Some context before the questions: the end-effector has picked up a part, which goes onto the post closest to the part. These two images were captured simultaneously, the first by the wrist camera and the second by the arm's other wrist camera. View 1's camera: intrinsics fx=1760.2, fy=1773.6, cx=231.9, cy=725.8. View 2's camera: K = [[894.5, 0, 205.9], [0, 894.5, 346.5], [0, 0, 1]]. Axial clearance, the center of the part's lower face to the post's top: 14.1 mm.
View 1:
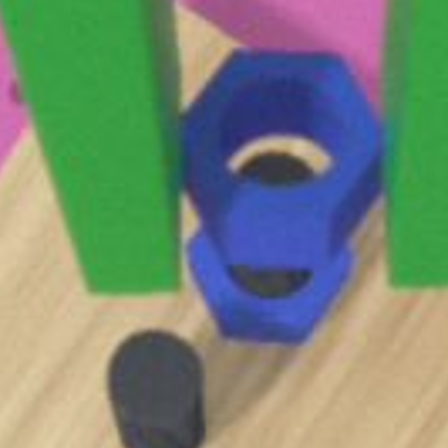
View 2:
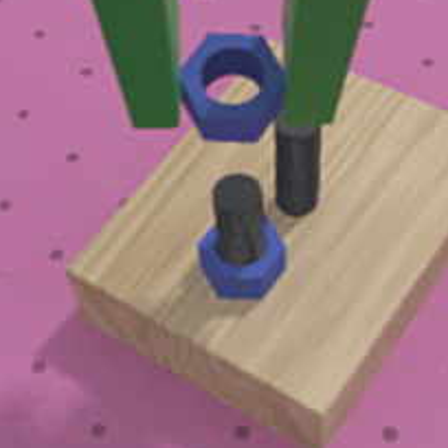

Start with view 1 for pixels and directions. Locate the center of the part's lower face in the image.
(281, 188)
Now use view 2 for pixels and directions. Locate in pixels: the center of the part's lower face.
(232, 102)
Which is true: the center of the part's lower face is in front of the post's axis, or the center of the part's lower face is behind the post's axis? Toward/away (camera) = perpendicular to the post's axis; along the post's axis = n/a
behind
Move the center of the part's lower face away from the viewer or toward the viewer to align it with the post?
toward
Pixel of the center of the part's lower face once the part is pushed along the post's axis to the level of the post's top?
(237, 170)
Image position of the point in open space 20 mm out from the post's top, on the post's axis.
(229, 93)
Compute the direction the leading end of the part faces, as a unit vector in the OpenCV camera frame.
[0.04, 0.27, 0.96]
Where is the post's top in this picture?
(237, 191)
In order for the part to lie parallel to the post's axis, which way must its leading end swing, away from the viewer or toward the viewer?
toward
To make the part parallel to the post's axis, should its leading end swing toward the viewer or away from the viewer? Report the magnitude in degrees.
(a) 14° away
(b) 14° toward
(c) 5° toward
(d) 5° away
b
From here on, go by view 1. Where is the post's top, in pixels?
(275, 197)
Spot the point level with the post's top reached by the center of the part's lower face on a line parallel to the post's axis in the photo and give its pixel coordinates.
(274, 249)
